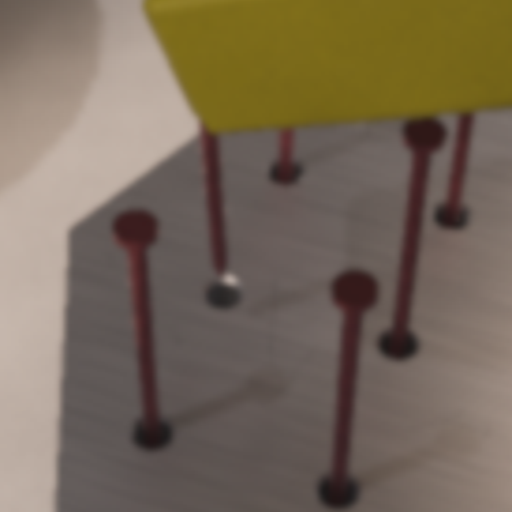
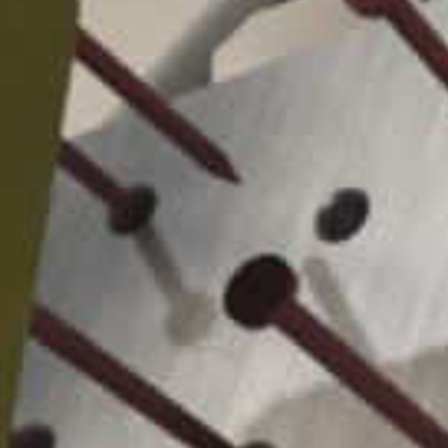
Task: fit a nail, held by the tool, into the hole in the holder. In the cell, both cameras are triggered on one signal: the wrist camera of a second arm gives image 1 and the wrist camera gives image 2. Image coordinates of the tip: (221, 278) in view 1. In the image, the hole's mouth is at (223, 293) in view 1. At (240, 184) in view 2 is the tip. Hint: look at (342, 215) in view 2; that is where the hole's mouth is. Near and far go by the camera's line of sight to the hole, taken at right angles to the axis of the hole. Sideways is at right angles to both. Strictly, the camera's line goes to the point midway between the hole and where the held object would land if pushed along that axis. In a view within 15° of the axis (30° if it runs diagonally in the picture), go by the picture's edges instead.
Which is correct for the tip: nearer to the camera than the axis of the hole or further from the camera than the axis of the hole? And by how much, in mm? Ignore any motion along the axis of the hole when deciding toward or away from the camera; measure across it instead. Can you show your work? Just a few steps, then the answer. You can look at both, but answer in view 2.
View 2: tip at (240, 184), hole at (342, 215)
View 1: tip at (221, 278), hole at (223, 293)
Let g be the gap along the axis, d the offset away from view 2's camera, and s the offset downward in view 2
s ≈ 3.8 mm
In view 2 it looks 7.7 mm out along the axis: 0.69 g + 0.73 d - 0.01 s = 7.7
In view 1 it looks 1.7 mm out along the axis: 0.66 g - 0.44 d - 0.61 s = 1.7
Solving: g = 8.1 mm, d = 3.0 mm
=> further, 3.0 mm

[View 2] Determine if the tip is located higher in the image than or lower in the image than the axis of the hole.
lower

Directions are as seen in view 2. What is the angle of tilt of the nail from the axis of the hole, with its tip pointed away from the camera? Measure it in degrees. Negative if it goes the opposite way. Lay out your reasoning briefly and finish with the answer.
If it were straight, the nail would be seen about 46° from end-on
It's seen about 50° from end-on
Its back end leans 50 - 46 = 4° further from the camera, so its tip points nearer to the camera
=> -4
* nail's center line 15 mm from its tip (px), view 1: (214, 191)
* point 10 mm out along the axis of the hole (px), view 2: (281, 156)
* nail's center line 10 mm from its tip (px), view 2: (166, 119)
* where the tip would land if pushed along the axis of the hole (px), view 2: (291, 231)
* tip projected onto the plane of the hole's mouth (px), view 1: (222, 323)

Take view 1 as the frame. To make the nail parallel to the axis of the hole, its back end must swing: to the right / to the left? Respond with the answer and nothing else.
right

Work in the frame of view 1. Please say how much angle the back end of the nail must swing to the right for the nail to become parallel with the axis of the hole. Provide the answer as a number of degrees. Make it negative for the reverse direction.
2
